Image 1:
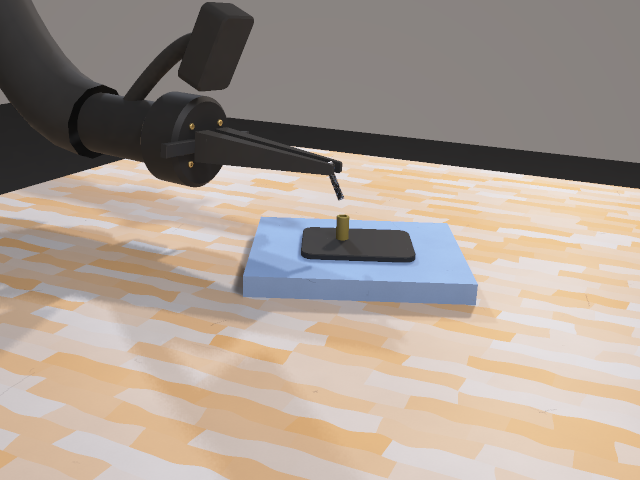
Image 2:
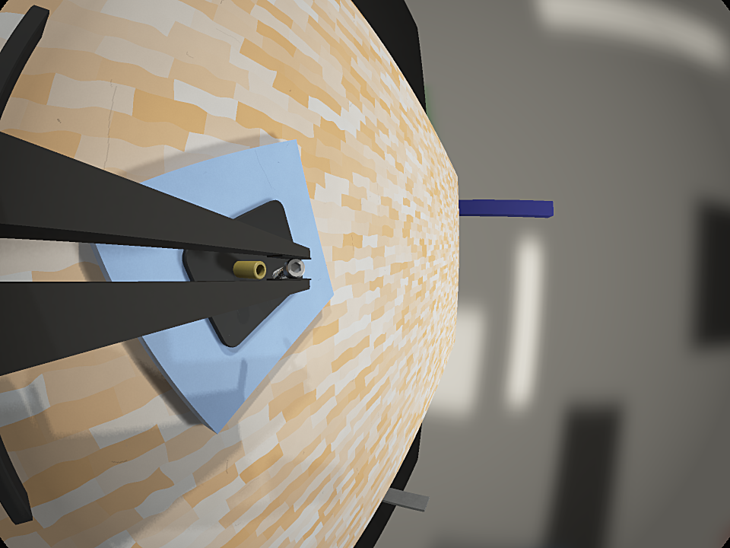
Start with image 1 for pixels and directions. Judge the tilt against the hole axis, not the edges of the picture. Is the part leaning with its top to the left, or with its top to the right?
Top to the left
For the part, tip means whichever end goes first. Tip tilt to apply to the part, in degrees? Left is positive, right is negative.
+24°
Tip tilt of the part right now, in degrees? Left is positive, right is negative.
-24°
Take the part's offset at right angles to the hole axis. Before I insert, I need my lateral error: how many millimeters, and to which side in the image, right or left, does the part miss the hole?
1.7 mm, left
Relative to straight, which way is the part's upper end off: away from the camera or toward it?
Its upper end is off away from the camera.
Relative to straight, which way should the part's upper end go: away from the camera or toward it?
Its upper end should go toward the camera.
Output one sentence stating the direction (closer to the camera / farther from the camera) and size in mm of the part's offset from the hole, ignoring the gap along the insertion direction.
The part is 1.5 mm closer to the camera.
